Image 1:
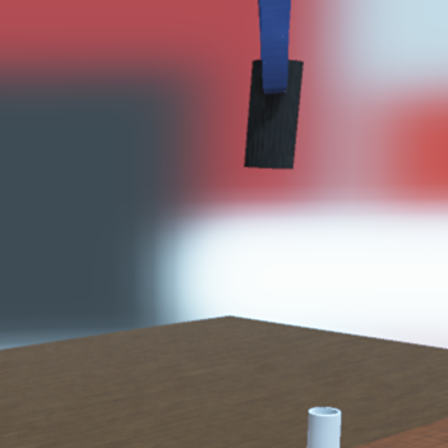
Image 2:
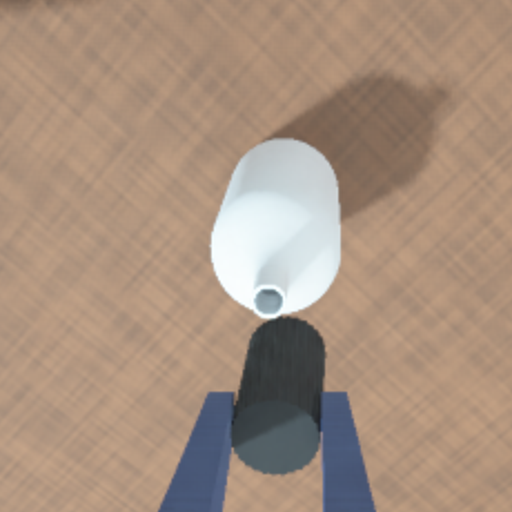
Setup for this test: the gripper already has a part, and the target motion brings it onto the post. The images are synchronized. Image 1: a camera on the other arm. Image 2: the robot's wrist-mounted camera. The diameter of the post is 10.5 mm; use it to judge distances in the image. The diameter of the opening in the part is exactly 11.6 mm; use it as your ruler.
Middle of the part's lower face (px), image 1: [268, 168]
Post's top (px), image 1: [324, 411]
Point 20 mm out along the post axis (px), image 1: [327, 352]
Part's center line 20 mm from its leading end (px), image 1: [274, 102]
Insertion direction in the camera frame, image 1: [0.02, 0.97, 0.26]
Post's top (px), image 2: [268, 301]
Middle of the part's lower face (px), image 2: [287, 350]
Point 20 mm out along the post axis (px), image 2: [264, 329]
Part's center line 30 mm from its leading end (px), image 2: [275, 432]
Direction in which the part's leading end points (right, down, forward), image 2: [0.04, -0.54, 0.84]
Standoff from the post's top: 79 mm
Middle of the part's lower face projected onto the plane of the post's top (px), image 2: [297, 232]
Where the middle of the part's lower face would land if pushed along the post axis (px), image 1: [261, 403]
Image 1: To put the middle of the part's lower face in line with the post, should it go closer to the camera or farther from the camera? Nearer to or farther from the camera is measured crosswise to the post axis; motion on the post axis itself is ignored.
Closer
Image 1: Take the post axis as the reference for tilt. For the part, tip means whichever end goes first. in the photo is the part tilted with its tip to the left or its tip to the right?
left
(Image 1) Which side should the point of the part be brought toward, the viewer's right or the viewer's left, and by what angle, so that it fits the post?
The viewer's right, 4°
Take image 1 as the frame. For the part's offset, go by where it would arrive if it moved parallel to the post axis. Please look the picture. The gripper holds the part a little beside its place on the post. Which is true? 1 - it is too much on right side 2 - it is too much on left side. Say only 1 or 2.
2
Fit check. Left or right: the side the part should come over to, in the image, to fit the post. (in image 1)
Right
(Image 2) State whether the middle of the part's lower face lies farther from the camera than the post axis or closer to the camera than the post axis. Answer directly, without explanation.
Closer
